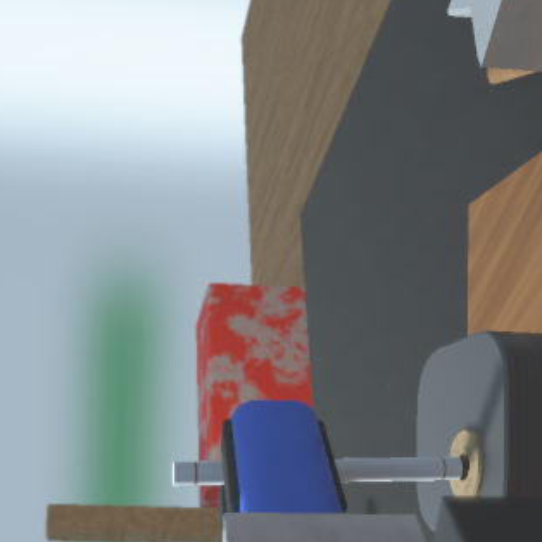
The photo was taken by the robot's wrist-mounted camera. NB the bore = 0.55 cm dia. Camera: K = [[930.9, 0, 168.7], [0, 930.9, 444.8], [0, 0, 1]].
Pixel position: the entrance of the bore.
(462, 466)

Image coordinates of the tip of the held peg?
(457, 468)

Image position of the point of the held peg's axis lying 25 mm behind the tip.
(329, 470)

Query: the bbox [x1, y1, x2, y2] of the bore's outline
[456, 451, 468, 480]

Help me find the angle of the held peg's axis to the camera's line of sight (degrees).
68

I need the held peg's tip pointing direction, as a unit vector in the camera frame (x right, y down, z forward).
[1.00, -0.02, 0.09]

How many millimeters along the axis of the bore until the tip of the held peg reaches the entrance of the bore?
1 mm

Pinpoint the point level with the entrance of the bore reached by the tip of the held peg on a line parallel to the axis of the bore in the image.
(463, 468)

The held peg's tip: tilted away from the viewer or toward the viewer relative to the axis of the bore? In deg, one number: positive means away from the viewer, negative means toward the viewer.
-1

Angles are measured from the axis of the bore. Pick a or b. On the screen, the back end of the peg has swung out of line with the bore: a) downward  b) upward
a

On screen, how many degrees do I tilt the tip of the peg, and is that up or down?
3°, down
